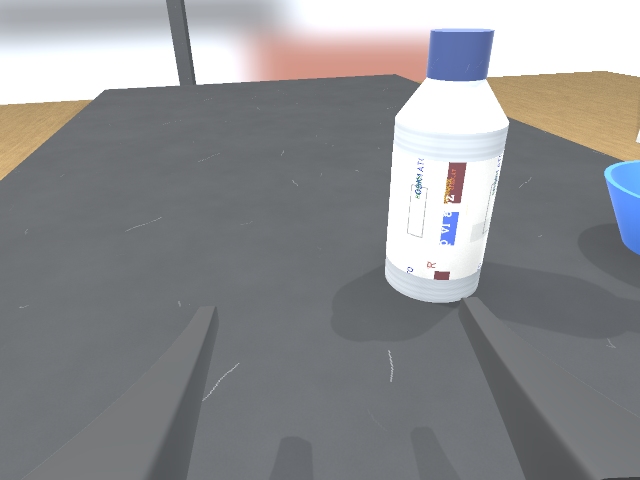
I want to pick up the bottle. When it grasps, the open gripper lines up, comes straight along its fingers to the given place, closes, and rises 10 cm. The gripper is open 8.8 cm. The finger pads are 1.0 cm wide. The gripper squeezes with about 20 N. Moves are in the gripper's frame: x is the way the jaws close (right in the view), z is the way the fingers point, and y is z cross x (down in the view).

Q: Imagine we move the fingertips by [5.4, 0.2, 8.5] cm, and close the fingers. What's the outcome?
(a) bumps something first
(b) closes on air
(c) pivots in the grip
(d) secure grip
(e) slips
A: d

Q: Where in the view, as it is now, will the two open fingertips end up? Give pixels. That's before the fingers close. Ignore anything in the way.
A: [346, 213] and [508, 209]
